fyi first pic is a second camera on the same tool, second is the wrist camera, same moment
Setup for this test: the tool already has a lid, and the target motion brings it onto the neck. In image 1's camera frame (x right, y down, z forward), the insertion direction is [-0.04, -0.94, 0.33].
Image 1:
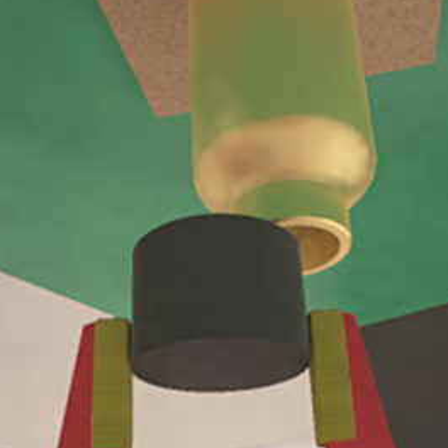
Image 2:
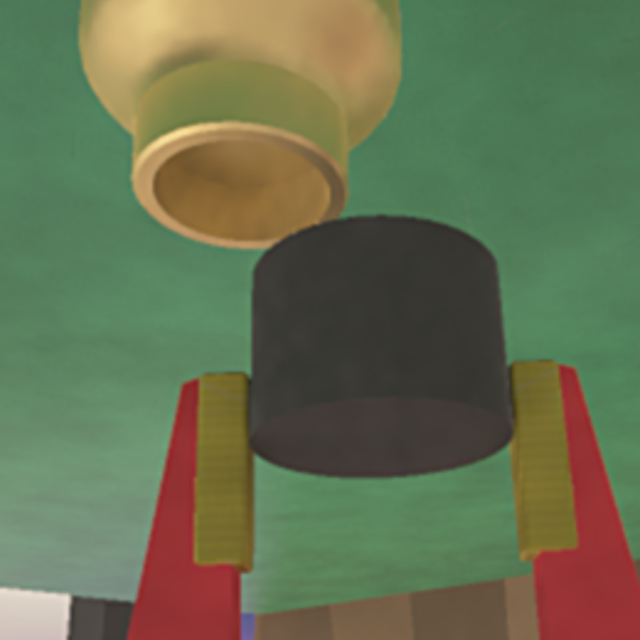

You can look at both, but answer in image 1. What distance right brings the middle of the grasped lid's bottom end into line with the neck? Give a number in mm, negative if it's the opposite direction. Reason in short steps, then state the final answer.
Leading end at (216, 258), neck at (290, 251)
Gap along the axis ≈ 7.0 mm
Pushed straight on, it lands at (215, 227)
Its miss has a component of 73.1 px left
Scale that way ≈ 4.66 px/mm
Offset = 73.1 / 4.66 = 15.7 mm
Answer: +15.7
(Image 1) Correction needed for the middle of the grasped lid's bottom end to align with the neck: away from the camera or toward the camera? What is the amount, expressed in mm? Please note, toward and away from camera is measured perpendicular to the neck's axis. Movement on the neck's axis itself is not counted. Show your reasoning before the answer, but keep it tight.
Image 1: leading end at (216, 258), neck at (290, 251)
Image 2: leading end at (375, 281), neck at (242, 195)
Let g be the gap along the axis, d the offset away from image 1's camera, and s the offset to the right in image 1
s ≈ -15.7 mm
In image 1 it looks -0.2 mm out along the axis: 0.88 g + 0.47 d + 0.03 s = -0.2
In image 2 it looks 10.4 mm out along the axis: 0.83 g - 0.54 d + 0.13 s = 10.4
Solving: g = 6.9 mm, d = -12.4 mm
Answer: 12.4 mm away
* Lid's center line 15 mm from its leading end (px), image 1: (219, 327)
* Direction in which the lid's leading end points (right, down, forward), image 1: [-0.04, -0.94, 0.33]
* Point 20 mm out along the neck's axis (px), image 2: (240, 338)
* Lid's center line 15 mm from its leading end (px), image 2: (379, 382)
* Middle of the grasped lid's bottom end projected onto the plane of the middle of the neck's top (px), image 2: (373, 237)
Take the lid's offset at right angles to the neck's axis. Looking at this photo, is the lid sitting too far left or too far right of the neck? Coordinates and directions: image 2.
It's sitting too far right.
